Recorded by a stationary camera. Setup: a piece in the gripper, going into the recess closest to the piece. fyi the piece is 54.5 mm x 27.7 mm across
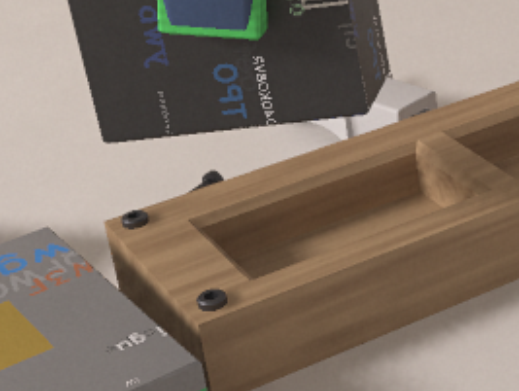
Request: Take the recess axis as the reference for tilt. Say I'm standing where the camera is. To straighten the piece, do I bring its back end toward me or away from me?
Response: Toward

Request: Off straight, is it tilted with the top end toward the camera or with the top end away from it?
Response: Top away

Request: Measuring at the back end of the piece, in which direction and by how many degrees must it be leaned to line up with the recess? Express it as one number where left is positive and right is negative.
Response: -3°

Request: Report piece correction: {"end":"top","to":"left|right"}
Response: {"end":"top","to":"right"}

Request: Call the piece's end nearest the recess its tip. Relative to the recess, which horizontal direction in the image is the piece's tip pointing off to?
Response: Right

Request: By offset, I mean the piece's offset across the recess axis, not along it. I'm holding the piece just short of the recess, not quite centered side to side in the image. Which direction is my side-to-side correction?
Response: Rightward.

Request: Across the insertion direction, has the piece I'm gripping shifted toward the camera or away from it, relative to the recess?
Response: It has shifted toward the camera.
